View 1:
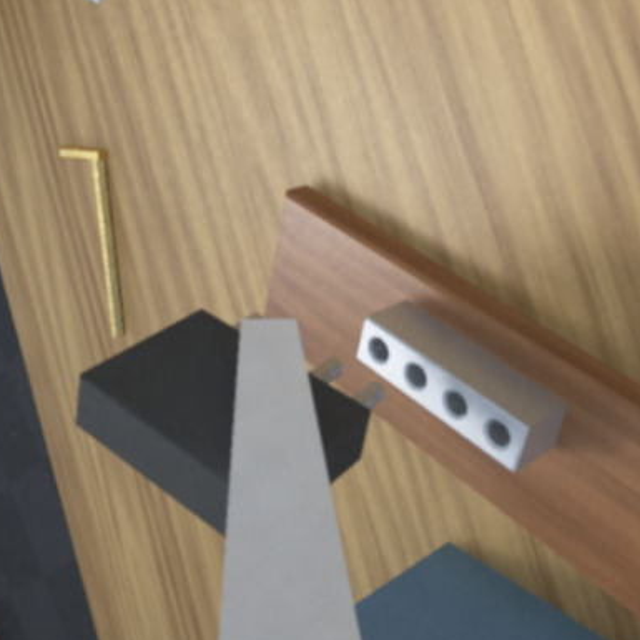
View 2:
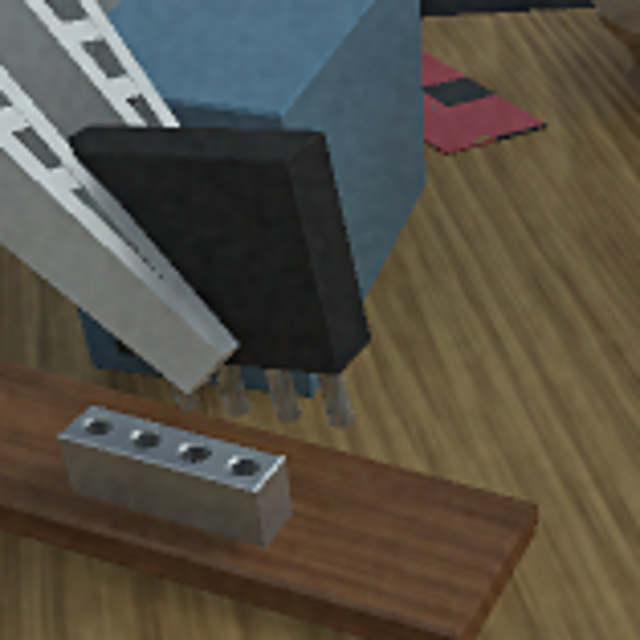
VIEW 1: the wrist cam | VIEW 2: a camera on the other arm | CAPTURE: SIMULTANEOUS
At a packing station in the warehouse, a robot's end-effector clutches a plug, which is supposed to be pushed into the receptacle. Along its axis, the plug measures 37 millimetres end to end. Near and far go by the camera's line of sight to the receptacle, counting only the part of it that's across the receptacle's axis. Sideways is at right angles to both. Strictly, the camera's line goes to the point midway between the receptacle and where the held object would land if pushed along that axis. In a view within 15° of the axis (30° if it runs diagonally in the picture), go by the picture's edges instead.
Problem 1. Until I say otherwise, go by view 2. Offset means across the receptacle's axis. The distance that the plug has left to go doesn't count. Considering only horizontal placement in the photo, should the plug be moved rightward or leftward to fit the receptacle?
It should be moved leftward.

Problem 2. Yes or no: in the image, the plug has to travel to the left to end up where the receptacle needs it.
Yes

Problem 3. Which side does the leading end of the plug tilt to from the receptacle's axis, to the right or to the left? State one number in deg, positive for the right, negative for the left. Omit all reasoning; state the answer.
+7

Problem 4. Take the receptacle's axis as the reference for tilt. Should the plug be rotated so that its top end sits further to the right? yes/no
yes

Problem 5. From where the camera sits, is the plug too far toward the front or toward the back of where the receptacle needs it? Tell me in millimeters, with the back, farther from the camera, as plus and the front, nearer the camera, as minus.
-9.9 mm

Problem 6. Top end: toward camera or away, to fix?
toward

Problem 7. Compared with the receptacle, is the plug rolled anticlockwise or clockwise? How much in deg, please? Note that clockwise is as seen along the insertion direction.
0°
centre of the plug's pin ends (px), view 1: [315, 354]
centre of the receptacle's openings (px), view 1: [434, 390]
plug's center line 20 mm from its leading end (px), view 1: [236, 407]
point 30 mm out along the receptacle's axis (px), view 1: [298, 459]
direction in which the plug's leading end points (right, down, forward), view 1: [0.64, -0.22, 0.74]
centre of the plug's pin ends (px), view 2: [264, 413]
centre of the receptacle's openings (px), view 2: [170, 445]
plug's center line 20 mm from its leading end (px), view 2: [222, 275]
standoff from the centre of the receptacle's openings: 10.2 mm
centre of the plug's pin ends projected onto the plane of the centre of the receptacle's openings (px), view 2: [273, 473]
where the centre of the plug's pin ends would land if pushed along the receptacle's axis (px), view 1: [358, 336]
